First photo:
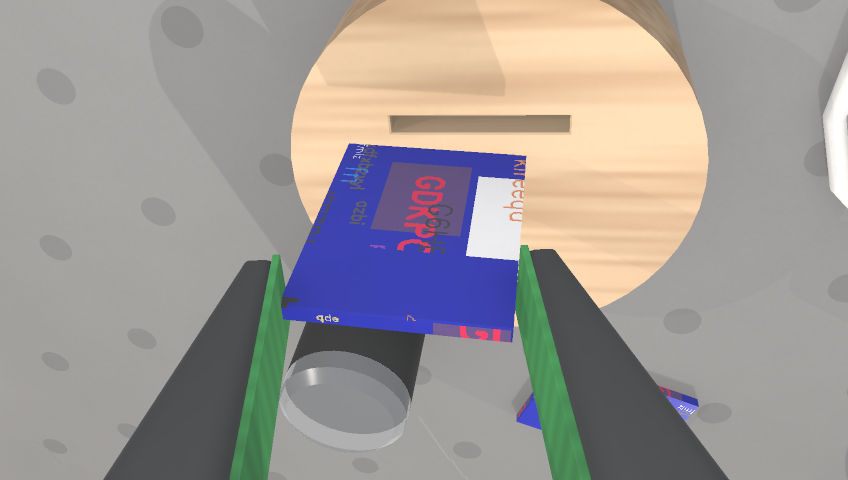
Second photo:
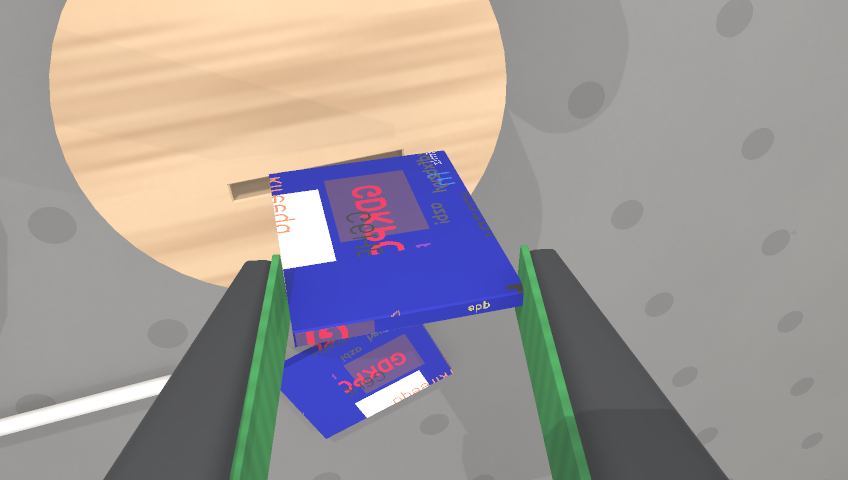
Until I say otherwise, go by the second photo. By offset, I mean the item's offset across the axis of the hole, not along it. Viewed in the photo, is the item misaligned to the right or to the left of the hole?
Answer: Right
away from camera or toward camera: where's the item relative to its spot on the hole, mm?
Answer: toward camera, 1.7 mm
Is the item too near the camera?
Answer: Yes
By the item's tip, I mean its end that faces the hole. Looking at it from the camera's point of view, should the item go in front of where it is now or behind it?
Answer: behind
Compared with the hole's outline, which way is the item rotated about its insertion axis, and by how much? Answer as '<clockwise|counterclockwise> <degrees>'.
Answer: clockwise 4
